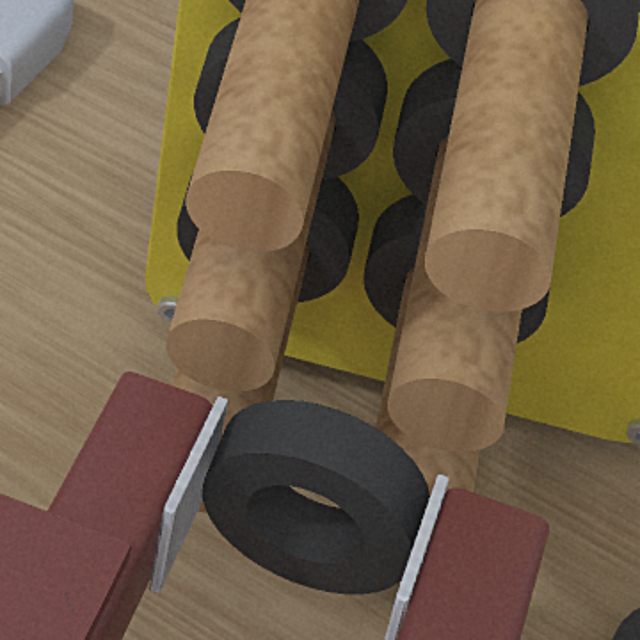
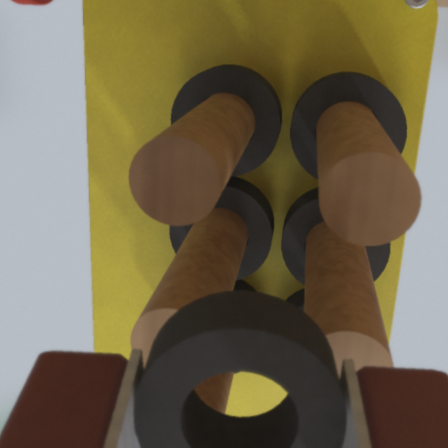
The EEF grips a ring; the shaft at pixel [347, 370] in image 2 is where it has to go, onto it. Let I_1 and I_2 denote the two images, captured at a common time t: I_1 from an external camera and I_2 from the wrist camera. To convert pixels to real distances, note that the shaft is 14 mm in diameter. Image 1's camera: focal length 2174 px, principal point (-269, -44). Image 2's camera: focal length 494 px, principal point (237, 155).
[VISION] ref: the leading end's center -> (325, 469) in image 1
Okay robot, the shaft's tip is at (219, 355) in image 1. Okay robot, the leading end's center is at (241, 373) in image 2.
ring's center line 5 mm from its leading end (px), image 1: (313, 500)
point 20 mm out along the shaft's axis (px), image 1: (185, 480)
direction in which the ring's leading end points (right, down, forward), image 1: [0.46, -0.62, 0.63]
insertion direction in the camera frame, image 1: [0.36, -0.64, 0.68]
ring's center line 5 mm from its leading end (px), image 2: (240, 399)
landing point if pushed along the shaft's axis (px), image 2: (249, 332)
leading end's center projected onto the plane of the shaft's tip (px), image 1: (338, 410)
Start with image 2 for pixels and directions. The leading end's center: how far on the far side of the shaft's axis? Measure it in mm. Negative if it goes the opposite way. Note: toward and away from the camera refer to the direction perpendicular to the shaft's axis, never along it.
-5.3
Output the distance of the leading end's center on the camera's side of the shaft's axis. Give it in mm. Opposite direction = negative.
5.3
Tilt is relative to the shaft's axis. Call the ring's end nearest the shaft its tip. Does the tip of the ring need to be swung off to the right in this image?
Yes.
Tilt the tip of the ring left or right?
Right
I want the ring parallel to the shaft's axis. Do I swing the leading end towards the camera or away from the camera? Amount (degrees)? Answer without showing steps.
0 degrees
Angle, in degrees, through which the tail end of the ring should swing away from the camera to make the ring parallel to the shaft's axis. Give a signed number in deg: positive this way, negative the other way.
0
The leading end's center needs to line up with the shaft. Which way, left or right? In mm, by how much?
right, 15.5 mm
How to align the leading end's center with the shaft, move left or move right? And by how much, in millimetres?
right, 15.5 mm
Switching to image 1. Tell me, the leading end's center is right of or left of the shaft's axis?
right
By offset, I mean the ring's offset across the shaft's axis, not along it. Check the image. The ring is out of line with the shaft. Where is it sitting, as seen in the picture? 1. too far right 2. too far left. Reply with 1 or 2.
1
